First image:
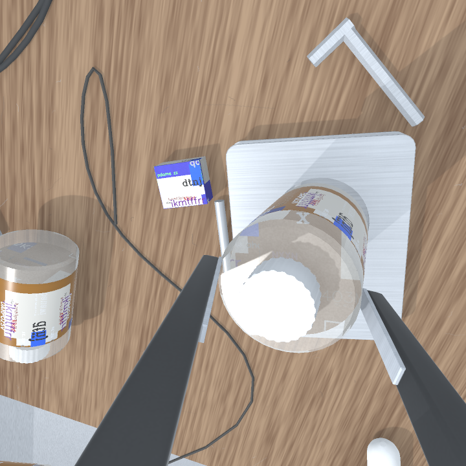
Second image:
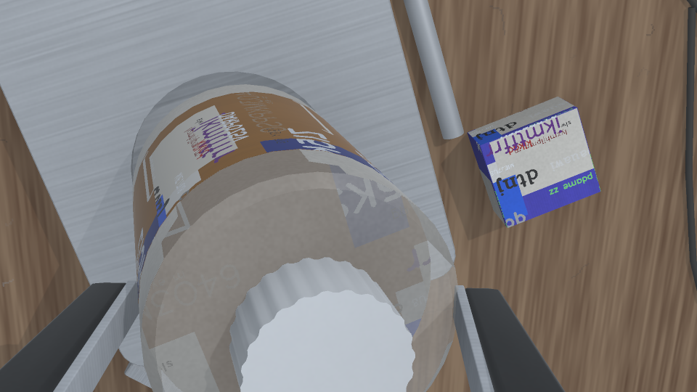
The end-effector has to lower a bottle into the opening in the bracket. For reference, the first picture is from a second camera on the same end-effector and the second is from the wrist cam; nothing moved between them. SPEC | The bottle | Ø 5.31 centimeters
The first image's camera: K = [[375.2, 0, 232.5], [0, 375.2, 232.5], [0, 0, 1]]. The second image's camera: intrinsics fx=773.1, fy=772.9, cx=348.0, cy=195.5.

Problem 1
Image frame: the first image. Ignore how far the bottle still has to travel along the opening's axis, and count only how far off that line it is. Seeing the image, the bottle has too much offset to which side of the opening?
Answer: The left

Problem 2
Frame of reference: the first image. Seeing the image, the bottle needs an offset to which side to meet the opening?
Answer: The right

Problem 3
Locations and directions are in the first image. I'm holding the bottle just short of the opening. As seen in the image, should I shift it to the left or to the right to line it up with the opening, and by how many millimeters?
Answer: To the right, 2.0 mm

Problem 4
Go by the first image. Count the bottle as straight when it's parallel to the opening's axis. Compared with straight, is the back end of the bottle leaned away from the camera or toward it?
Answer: Toward the camera

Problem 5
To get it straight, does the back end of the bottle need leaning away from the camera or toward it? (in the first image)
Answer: Away from the camera

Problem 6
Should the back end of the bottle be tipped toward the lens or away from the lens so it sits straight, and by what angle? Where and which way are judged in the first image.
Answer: Away from the lens, 4°

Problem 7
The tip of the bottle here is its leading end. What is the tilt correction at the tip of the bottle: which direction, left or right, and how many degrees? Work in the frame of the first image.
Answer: Left, 10°

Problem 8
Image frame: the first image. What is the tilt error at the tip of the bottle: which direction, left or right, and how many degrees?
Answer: Right, 10°

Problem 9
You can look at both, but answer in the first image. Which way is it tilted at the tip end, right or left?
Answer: right

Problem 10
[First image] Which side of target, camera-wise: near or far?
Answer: Near.

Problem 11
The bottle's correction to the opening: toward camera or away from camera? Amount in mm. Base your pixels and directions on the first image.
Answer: Away from camera, 0.8 mm.
